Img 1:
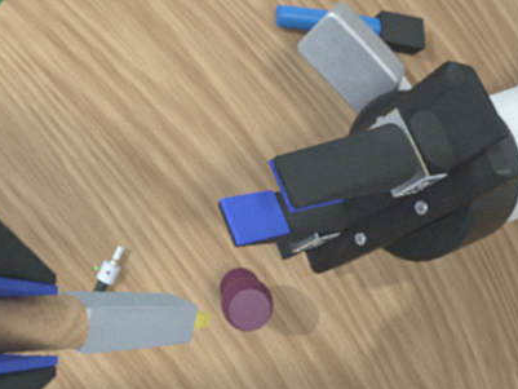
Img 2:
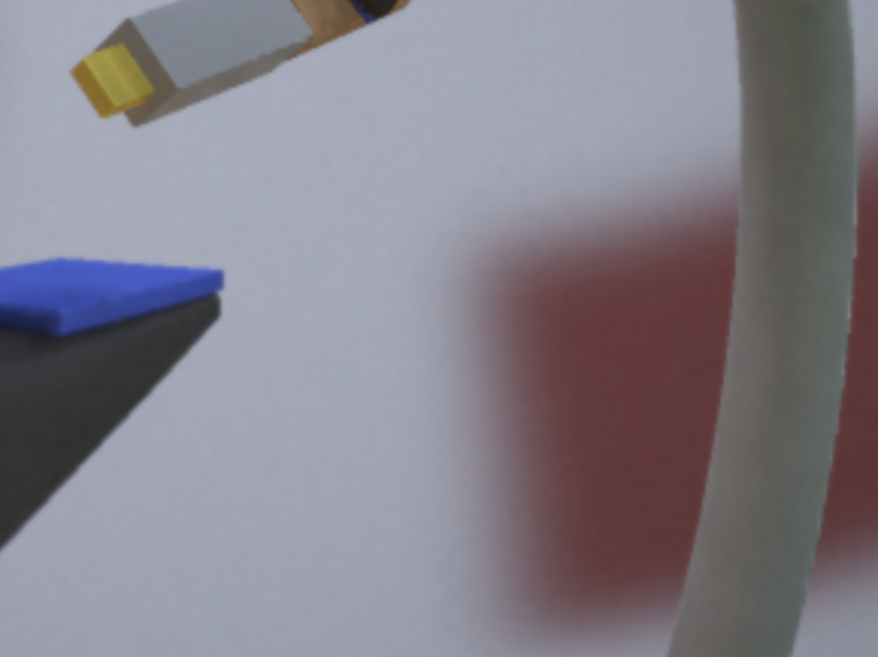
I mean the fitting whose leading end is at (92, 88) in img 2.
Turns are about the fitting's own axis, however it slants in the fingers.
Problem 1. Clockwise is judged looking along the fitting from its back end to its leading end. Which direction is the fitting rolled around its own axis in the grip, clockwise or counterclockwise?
clockwise
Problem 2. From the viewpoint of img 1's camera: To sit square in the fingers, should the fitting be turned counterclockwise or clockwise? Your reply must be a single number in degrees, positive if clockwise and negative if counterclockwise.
-19
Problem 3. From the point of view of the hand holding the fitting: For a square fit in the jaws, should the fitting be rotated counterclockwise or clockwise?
counterclockwise
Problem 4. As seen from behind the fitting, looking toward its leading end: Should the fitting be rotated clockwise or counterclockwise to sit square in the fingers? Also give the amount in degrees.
counterclockwise, 19 degrees
